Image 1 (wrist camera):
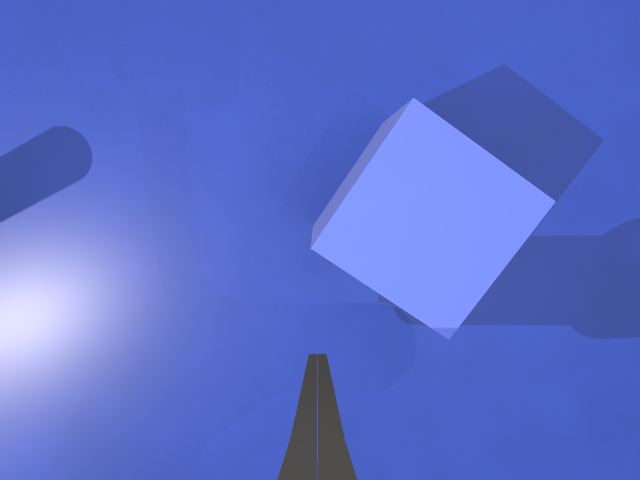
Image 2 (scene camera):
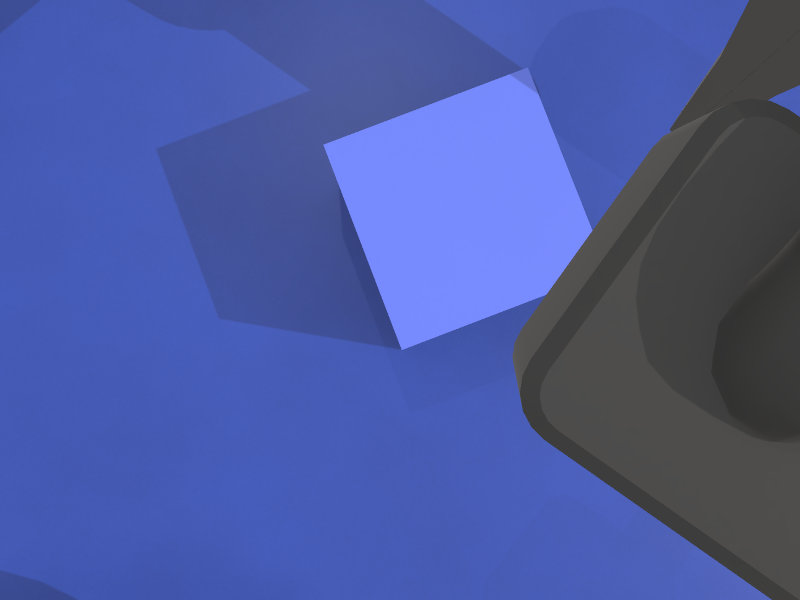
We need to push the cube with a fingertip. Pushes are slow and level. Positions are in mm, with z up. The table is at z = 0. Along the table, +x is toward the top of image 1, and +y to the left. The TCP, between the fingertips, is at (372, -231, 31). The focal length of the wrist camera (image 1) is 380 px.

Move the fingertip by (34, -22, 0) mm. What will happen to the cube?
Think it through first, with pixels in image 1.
The push goes from (317, 357) to (384, 262).
In image 1, it goes mostly up.
The center of mass is at (411, 216). Projected to the push's height, it's at (415, 218).
The push's line passes through the center of mass.
Pushing up, through the center of mass, slides it with almost no turn.
Answer: It slides along with almost no turn.
